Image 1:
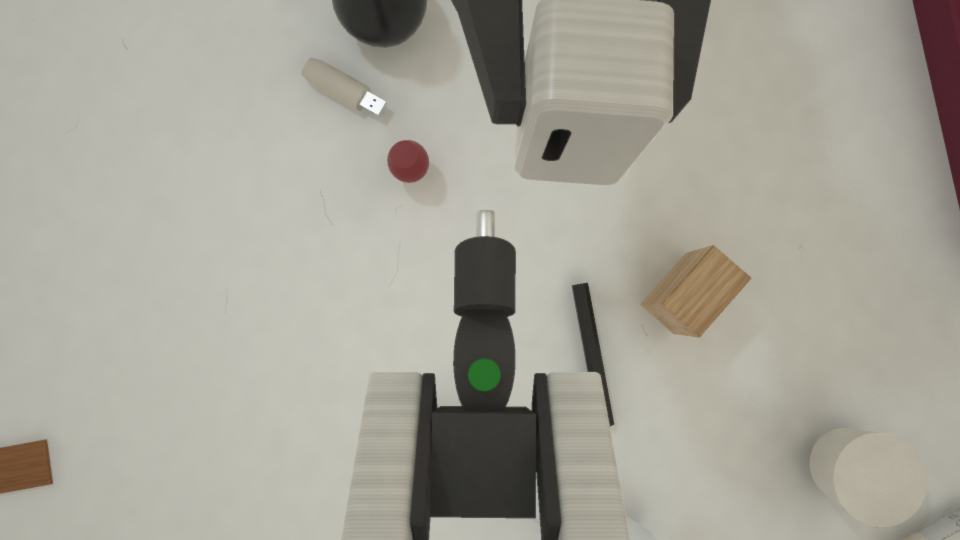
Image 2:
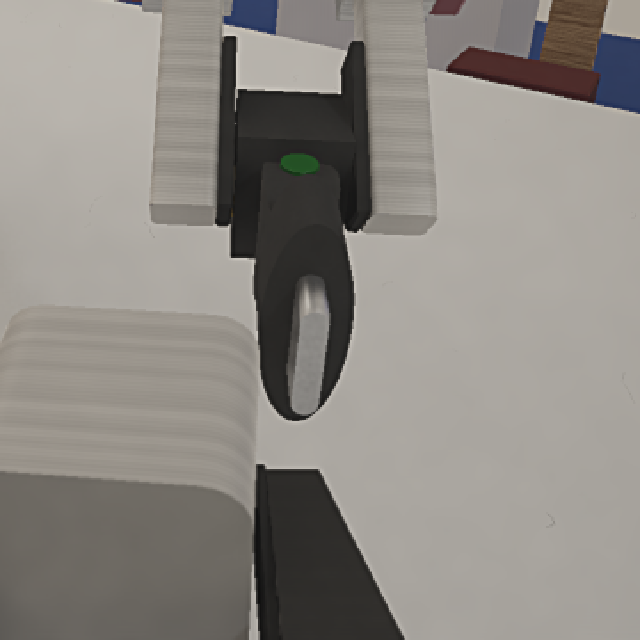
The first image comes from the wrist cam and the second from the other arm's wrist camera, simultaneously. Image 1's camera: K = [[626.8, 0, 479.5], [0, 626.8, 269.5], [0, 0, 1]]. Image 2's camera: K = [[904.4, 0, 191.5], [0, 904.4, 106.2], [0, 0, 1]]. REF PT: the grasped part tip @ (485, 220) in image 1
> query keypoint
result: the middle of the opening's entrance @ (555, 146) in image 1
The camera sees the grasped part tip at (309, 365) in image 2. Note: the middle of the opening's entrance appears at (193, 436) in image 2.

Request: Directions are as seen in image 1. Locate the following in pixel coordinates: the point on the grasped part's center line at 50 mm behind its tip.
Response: (483, 472)
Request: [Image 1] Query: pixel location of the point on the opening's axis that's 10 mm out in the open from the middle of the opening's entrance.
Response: (553, 192)
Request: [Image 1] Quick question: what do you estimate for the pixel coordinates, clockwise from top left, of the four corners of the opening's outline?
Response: (552, 128), (573, 130), (558, 161), (540, 160)
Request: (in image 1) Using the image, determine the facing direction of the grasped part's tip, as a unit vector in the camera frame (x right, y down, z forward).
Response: [0.01, -0.99, 0.16]
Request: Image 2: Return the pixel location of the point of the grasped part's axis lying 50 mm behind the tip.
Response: (286, 165)
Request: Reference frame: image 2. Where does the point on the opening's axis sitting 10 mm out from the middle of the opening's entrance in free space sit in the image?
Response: (200, 371)
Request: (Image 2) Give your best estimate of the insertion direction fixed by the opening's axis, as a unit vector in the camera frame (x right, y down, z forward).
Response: [-0.09, 0.45, -0.89]
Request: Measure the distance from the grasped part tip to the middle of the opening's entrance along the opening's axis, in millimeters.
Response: 15.8 mm
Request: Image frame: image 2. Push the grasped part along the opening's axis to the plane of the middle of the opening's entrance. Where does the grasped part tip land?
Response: (313, 467)
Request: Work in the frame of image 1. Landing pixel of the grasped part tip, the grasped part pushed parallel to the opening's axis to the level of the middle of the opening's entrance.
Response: (490, 147)
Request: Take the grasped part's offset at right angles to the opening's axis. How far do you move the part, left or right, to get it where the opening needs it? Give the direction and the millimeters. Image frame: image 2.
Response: 13.3 mm left
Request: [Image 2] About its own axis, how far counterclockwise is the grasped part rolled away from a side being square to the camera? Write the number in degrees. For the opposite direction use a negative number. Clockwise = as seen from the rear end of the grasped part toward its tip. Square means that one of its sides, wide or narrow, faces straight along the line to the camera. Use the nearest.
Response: 11
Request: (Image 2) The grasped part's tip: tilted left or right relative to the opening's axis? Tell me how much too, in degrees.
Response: Right, 3°
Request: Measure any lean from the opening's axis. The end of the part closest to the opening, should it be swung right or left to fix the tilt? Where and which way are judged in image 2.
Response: It should be swung left.
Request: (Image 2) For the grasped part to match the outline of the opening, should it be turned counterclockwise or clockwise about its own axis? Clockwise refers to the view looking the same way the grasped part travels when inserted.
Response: Clockwise
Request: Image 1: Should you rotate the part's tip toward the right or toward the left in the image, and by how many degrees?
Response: Toward the right, 3°
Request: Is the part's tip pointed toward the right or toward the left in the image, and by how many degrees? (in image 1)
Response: Toward the left, 3°
